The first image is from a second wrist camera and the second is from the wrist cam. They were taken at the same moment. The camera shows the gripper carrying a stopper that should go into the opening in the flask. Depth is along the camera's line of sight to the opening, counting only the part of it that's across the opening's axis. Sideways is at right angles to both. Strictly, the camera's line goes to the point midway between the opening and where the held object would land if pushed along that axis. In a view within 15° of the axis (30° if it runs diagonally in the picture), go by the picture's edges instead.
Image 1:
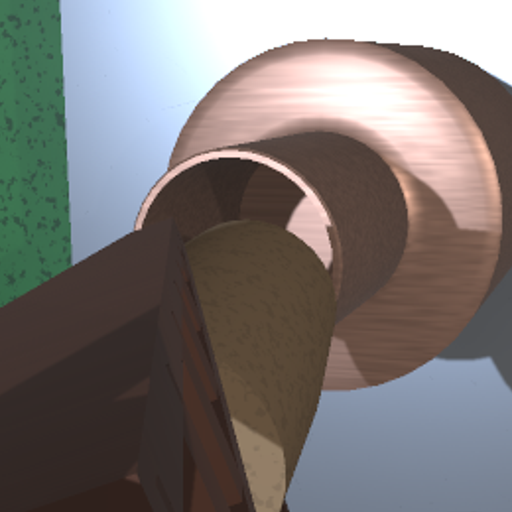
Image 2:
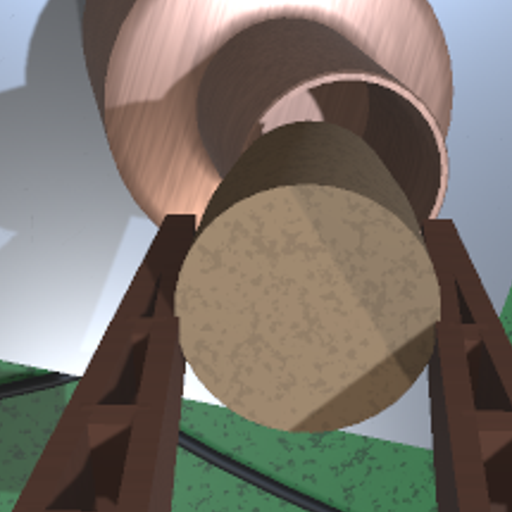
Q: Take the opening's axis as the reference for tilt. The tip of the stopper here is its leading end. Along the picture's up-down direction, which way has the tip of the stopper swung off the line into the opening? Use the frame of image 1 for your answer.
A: Upward

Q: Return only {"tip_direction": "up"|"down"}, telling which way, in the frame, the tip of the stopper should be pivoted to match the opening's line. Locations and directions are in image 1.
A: {"tip_direction": "down"}

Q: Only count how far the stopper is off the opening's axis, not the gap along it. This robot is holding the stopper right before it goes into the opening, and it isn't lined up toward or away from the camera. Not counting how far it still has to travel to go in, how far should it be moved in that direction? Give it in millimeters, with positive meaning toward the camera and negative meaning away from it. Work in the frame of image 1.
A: -1.2 mm

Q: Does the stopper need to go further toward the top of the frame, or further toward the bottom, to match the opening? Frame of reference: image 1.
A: Further toward the top

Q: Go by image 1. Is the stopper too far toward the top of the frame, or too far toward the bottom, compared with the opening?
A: Too far toward the bottom

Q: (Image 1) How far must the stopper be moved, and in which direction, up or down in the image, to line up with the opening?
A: 6.3 mm up
